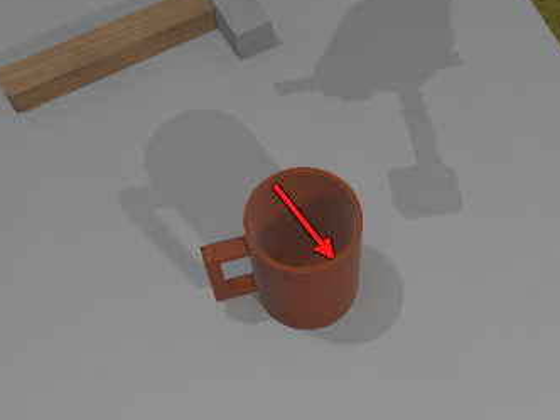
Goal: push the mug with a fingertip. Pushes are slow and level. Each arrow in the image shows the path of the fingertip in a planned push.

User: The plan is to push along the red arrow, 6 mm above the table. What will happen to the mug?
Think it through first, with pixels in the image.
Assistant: The push goes from [275, 186] to [330, 254].
In the image, it goes mostly down.
The center of mass is at [296, 259]. Projected to the push's height, it's at [298, 281].
The push's line passes right of the center of mass.
Pushing down, right of the center of mass, turns it clockwise.
Answer: It slides, and turns clockwise by about 25° (seen from above).
